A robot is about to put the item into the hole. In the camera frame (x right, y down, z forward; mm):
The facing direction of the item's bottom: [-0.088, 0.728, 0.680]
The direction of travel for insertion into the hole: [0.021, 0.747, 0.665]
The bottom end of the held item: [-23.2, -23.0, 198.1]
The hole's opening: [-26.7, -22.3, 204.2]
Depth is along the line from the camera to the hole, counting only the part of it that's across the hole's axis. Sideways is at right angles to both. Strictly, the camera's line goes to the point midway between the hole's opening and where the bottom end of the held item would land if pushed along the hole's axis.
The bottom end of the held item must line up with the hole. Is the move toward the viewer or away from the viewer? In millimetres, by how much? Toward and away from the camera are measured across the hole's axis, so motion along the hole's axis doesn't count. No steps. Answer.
away, 4.7 mm
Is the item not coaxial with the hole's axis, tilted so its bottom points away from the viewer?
yes
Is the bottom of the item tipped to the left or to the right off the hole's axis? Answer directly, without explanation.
left
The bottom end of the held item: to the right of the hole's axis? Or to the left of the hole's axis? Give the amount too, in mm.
right, 2.8 mm
